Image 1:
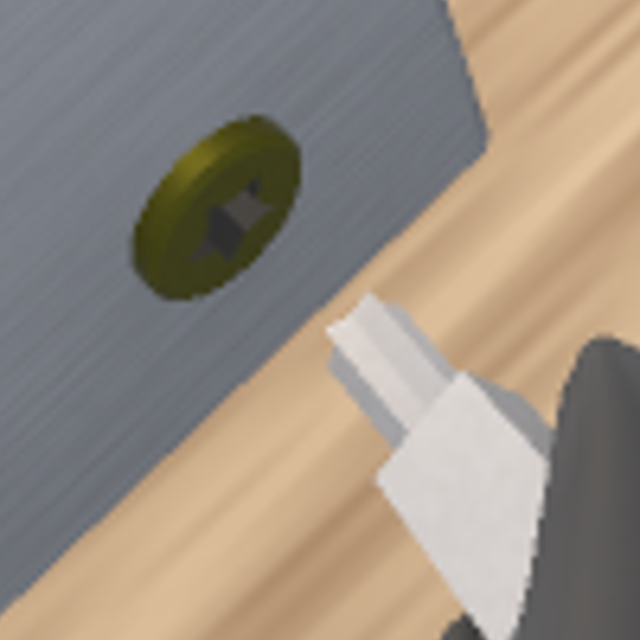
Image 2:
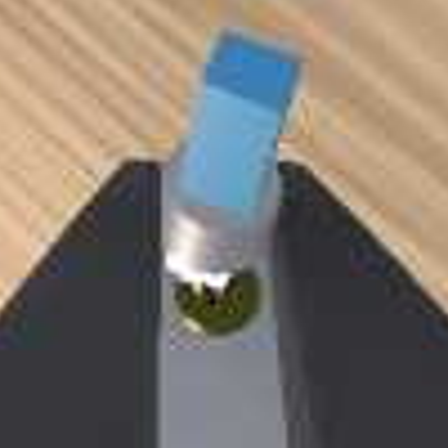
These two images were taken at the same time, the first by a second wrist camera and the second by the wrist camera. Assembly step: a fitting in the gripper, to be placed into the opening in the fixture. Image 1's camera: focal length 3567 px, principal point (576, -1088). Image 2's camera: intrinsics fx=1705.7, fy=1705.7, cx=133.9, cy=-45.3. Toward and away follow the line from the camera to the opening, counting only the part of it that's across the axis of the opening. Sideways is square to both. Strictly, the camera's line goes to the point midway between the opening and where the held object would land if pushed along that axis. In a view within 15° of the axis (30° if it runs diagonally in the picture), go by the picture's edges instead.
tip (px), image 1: (357, 326)
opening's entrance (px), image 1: (231, 223)
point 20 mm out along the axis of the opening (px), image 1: (535, 531)
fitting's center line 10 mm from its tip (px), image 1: (498, 496)
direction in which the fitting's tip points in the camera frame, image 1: [-0.61, -0.42, 0.67]
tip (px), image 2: (199, 275)
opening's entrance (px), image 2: (218, 288)
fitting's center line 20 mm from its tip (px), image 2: (216, 208)
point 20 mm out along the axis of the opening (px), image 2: (231, 207)
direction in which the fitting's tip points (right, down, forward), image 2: [-0.04, 0.46, 0.89]
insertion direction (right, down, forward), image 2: [-0.02, 0.55, 0.84]
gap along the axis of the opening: 0.0096 m
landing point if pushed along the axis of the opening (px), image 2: (194, 311)
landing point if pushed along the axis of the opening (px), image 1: (215, 183)

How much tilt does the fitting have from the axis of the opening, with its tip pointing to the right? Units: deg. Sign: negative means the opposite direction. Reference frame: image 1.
4

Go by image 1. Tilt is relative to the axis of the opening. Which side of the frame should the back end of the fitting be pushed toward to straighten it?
Right

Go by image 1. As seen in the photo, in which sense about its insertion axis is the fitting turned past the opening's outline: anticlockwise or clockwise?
anticlockwise

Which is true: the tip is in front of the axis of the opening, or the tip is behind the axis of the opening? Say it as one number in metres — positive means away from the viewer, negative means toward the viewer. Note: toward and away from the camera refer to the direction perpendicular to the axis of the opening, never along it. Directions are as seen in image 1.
-0.0035

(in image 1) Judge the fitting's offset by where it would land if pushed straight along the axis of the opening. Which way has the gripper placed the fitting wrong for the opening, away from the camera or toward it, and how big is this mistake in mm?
Toward the camera, 3.5 mm.
